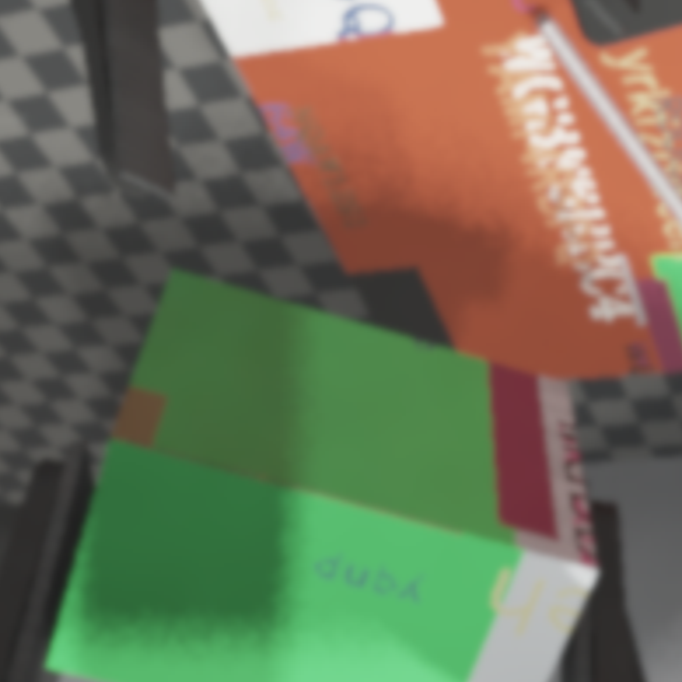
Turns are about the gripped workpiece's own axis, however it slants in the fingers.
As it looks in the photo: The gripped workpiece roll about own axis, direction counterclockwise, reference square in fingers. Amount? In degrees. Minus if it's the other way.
-14
